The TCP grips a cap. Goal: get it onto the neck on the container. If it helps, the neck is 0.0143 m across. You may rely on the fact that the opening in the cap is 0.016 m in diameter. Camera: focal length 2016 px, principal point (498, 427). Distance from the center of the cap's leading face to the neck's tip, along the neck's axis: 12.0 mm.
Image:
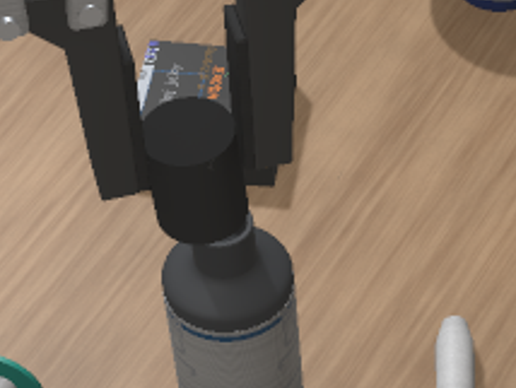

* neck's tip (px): (221, 222)
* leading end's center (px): (202, 211)
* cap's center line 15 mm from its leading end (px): (193, 162)
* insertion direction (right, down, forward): [-0.03, 0.59, 0.81]
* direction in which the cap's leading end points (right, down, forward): [0.01, 0.59, 0.81]

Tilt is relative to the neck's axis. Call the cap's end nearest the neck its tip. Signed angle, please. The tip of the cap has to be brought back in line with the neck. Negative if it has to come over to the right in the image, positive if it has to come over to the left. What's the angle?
2°

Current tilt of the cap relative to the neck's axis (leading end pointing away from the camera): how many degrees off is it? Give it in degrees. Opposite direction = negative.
-1

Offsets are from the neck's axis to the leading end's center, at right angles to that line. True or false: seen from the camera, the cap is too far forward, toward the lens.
True

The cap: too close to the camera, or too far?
Too close
